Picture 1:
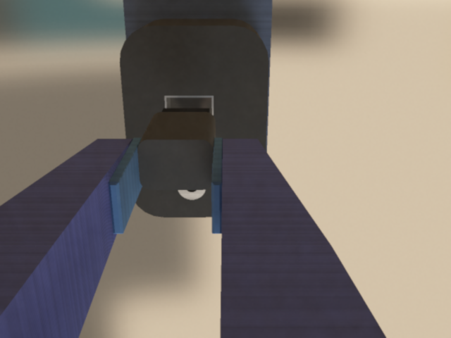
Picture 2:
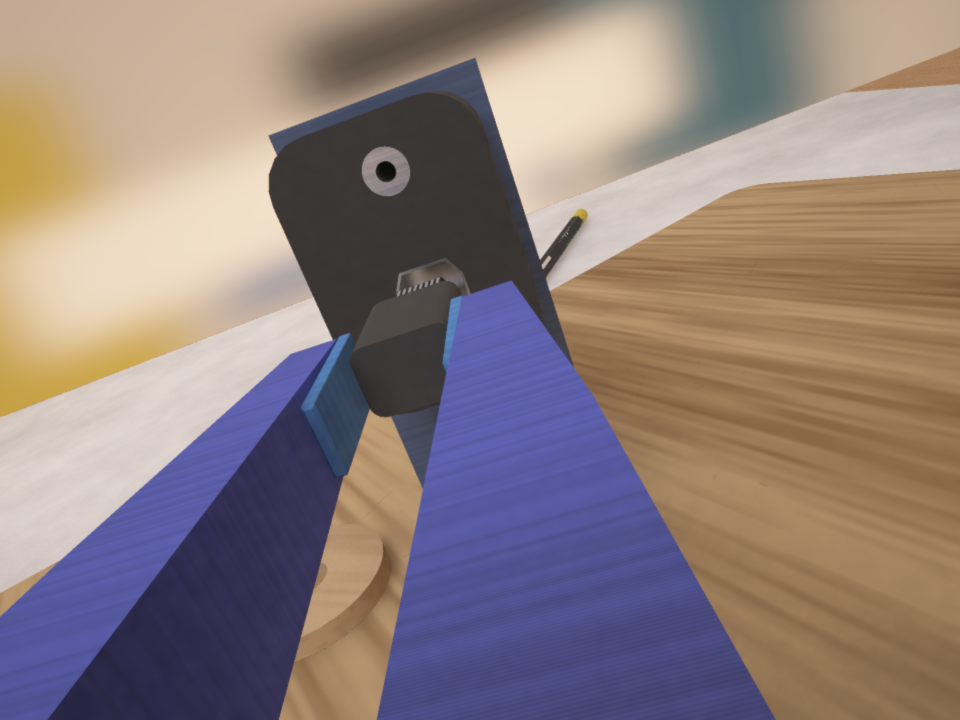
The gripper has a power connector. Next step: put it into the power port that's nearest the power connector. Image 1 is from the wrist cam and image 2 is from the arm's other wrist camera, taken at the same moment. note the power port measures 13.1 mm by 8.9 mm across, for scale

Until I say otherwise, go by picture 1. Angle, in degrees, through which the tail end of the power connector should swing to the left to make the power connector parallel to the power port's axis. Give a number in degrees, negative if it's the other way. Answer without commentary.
0
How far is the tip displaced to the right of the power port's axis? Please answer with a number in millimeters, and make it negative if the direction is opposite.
0.0
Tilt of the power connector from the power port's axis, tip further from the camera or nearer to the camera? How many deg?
0 degrees
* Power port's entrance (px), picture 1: (189, 112)
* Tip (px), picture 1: (187, 122)
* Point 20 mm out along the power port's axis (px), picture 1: (184, 133)
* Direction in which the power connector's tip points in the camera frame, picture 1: [0.00, -0.37, 0.93]
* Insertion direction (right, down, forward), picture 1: [0.00, -0.37, 0.93]
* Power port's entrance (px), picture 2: (431, 288)
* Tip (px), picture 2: (427, 304)
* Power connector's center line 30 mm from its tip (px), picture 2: (412, 366)
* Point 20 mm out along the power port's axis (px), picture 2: (423, 321)
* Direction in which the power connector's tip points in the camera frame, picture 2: [0.00, -0.37, 0.93]
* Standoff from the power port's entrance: 10.2 mm
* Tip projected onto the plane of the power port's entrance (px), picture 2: (430, 288)
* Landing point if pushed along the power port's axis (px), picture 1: (189, 112)
